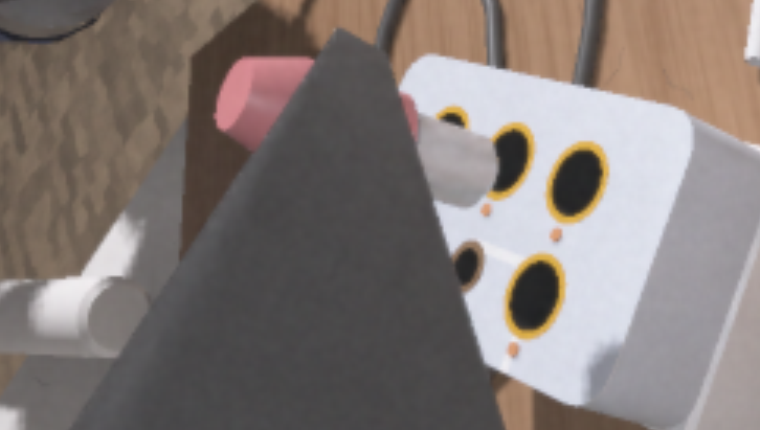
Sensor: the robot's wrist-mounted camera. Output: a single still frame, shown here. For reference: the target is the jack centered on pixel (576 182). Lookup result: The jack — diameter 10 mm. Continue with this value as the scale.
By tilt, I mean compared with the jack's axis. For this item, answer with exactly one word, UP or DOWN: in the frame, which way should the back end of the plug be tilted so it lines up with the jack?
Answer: UP

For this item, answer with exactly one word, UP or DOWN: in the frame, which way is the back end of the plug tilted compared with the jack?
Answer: DOWN

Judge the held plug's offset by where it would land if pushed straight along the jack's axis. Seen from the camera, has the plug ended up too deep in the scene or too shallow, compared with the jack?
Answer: Too shallow

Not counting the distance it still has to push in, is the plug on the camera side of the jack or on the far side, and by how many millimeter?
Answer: On the camera side, 7.1 mm.

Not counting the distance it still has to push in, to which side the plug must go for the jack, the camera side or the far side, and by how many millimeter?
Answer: To the far side, 7.1 mm.

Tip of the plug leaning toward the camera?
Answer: Yes

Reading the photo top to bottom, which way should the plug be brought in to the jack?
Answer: Toward the top

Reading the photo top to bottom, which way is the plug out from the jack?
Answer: Toward the bottom

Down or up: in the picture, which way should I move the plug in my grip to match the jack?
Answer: up
